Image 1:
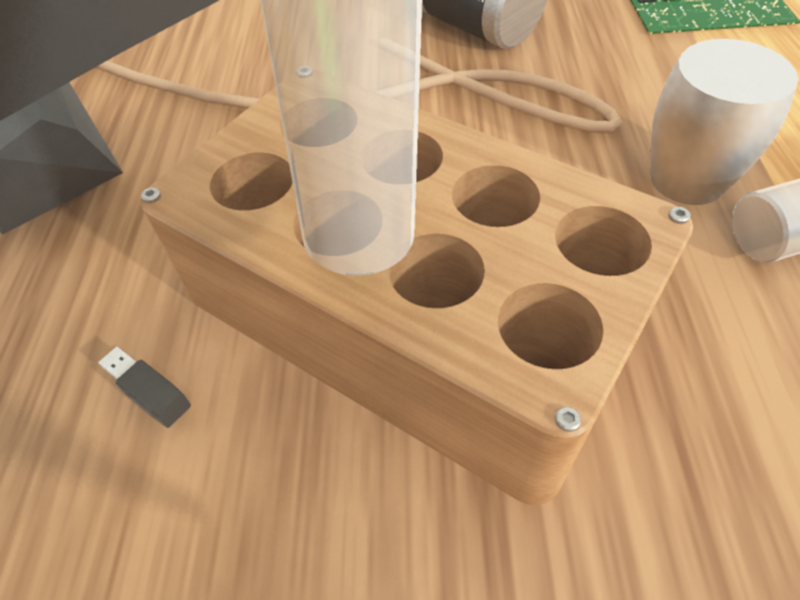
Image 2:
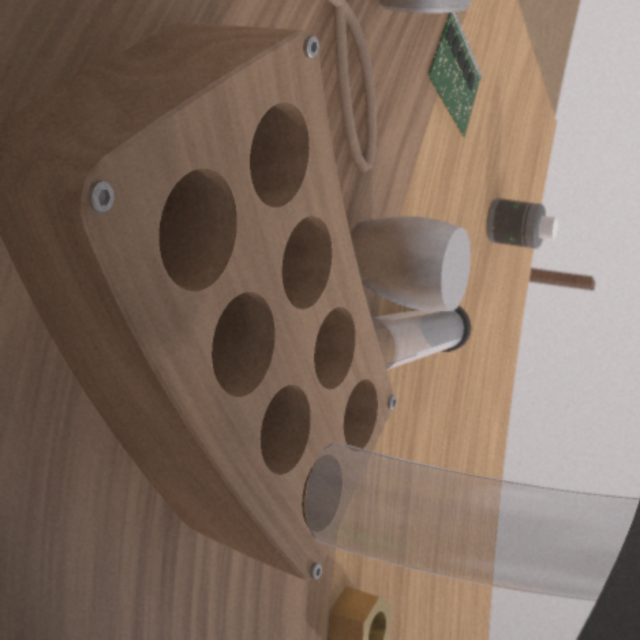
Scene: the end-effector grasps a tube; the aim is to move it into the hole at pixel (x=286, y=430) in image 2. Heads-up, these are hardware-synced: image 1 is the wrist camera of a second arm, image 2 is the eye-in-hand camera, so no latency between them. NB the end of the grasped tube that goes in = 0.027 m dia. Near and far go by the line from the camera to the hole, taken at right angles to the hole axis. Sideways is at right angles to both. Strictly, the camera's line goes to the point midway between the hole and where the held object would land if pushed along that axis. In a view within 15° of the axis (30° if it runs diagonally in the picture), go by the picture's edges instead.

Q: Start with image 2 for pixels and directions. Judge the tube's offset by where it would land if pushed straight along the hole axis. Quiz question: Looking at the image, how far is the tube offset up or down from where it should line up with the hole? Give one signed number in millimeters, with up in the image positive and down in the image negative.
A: -12.9 mm

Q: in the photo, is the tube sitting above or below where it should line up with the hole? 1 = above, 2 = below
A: 2

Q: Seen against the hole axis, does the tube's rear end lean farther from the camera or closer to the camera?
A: farther

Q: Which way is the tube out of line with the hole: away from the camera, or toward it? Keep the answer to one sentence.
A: It is out of line toward the camera.

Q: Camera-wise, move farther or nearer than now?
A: Farther

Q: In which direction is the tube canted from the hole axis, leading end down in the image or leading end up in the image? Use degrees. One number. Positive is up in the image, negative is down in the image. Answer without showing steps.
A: -1

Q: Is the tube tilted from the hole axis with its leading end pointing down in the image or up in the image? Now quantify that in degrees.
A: down, 1 deg
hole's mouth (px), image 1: (436, 269)
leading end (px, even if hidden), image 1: (358, 235)
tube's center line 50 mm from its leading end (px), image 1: (344, 42)
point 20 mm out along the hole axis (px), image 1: (437, 221)
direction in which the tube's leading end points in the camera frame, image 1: [0.00, 0.61, 0.79]
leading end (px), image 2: (327, 491)
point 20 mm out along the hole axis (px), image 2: (344, 448)
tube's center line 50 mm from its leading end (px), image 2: (521, 537)
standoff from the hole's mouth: 26.8 mm
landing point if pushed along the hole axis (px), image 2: (243, 460)
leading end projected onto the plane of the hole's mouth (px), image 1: (367, 300)

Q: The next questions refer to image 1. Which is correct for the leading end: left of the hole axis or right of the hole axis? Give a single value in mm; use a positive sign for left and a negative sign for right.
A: 20.0

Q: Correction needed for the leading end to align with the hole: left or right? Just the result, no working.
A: right
